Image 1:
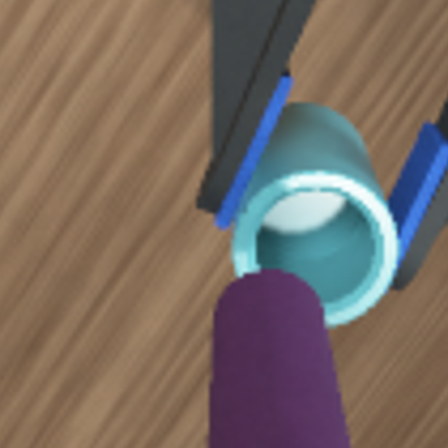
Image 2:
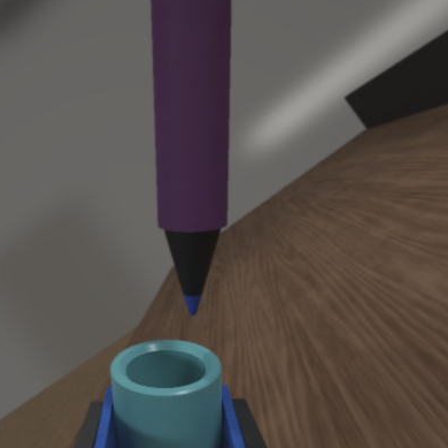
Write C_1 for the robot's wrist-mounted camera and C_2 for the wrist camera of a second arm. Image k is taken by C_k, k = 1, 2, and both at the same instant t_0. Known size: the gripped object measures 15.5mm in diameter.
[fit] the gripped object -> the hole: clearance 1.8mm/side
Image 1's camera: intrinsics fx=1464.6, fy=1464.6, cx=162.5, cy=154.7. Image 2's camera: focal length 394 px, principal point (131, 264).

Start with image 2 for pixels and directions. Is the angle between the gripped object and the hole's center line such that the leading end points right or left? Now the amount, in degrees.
Left, 1.1°

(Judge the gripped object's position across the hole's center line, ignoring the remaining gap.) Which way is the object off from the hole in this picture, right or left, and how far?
Right, 7.1 mm

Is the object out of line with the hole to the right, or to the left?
right

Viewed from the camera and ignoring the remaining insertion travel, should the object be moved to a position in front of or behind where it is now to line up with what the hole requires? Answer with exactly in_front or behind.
in_front

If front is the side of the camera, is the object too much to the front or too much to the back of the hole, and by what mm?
Too much to the back, 4.2 mm.

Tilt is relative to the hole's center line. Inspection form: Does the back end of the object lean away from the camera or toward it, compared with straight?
The back end leans 2.1° toward the camera.

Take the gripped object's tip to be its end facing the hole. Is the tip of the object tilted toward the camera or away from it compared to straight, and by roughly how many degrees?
Away from the camera, 2.1°
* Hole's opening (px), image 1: (315, 251)
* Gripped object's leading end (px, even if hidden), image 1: (265, 277)
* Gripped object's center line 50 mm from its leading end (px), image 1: (274, 396)
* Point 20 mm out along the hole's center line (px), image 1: (323, 293)
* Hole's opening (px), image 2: (165, 363)
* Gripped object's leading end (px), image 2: (192, 314)
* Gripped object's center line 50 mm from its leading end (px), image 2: (191, 90)
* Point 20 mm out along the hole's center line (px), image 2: (161, 283)
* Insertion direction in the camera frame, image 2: [0.06, 0.97, 0.24]
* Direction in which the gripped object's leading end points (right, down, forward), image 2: [0.05, 0.96, 0.28]
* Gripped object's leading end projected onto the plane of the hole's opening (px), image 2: (193, 354)
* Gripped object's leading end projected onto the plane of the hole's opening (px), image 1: (263, 255)

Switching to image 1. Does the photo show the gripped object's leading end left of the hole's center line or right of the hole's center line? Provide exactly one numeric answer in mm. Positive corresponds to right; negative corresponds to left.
-8.2

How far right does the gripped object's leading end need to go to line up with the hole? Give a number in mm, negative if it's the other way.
8.2

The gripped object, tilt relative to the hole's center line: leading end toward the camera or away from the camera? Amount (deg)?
Away, 2.4°

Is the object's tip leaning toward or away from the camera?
It's leaning away from the camera.
